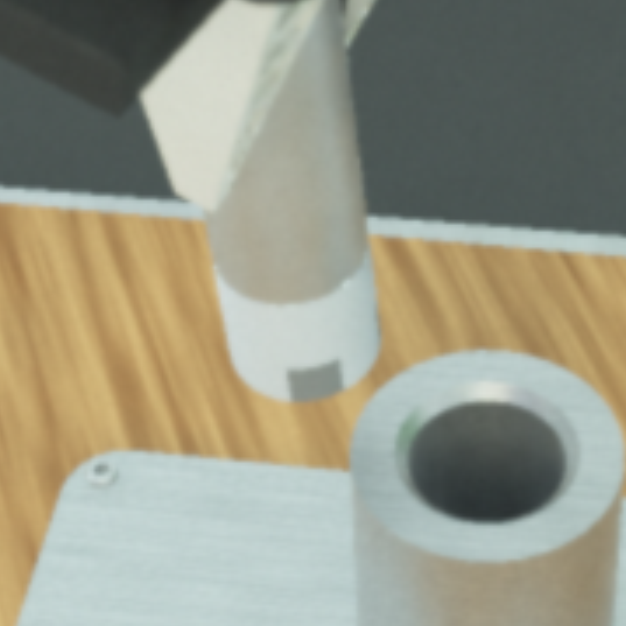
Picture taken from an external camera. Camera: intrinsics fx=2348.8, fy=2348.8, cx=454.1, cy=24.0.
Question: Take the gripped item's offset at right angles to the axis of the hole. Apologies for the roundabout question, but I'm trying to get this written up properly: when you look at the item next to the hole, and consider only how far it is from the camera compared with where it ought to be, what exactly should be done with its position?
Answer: Move it closer to the camera

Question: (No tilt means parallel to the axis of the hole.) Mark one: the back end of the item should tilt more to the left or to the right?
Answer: right

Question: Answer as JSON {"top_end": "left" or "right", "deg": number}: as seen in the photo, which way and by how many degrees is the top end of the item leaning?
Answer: {"top_end": "left", "deg": 3.1}

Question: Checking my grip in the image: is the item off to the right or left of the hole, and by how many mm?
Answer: Left, 21.7 mm

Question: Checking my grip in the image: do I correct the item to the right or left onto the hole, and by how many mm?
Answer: Right, 21.7 mm

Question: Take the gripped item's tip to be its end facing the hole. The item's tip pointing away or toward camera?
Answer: away

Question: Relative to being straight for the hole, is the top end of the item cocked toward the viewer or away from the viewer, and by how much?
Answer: Toward the viewer, 5.9°
